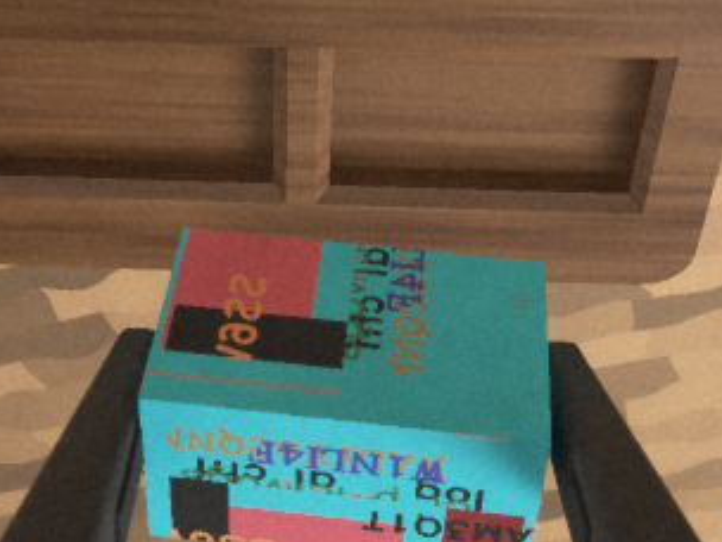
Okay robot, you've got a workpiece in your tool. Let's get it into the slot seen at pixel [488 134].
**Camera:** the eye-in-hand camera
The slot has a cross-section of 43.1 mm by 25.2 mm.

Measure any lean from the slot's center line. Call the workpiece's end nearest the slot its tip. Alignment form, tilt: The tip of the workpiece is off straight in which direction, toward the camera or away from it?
The tip is off straight by 2.4° away from the camera.
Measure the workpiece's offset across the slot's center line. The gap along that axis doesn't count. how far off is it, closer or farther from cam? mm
closer, 2.0 mm
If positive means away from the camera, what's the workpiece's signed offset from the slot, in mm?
-2.0 mm
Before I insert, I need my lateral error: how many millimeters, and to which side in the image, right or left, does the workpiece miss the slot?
17.8 mm, left
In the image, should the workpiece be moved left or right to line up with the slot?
Right
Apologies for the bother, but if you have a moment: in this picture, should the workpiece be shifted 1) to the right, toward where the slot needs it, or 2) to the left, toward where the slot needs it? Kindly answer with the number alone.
1
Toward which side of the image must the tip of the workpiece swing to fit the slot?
Left
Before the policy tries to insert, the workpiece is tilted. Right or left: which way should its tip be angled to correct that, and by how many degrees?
Left, 5.0 degrees
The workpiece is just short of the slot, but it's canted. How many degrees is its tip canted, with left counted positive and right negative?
-5.0°
